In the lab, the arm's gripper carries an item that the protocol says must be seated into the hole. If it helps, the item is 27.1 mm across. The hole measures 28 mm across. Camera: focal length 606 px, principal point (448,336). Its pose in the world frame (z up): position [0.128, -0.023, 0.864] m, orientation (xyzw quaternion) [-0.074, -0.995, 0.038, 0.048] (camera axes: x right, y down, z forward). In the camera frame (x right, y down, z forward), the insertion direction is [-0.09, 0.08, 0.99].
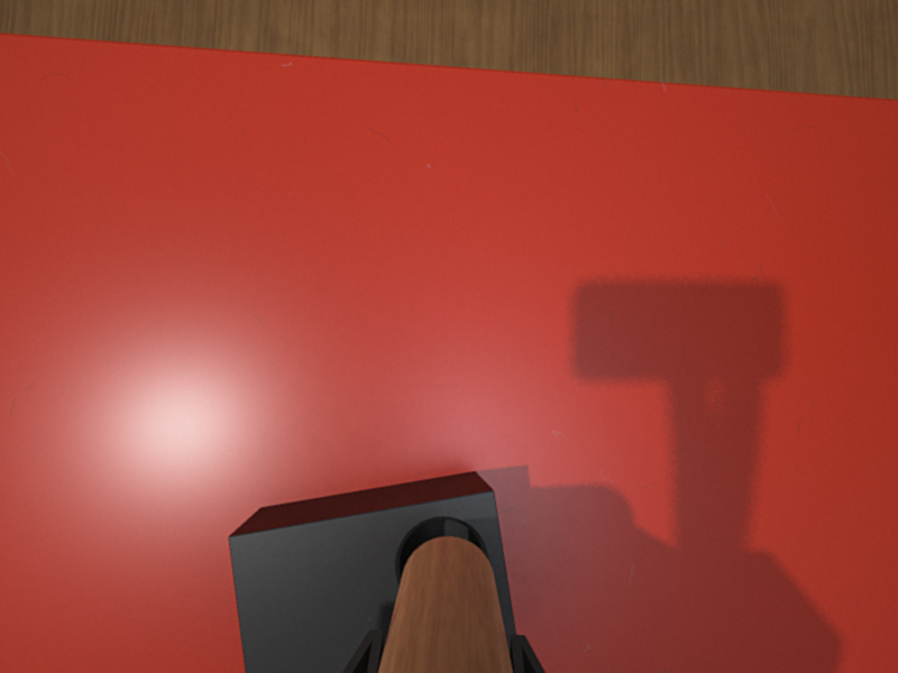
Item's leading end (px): (448,583)
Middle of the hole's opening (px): (442,564)
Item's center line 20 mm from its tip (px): (447,610)
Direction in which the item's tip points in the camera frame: [0.01, 0.06, 1.00]
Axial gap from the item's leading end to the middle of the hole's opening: 1.94 cm
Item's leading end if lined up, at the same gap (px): (447,583)
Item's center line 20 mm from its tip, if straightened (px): (454,608)
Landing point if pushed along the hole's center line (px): (442,564)

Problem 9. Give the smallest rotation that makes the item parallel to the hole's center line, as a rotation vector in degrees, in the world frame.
[1, -6, 0]

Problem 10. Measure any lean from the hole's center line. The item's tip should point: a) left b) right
a

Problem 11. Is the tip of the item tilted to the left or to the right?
The tip is tilted to the right.

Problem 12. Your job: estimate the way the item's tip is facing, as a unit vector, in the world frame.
[-0.10, -0.01, -0.99]
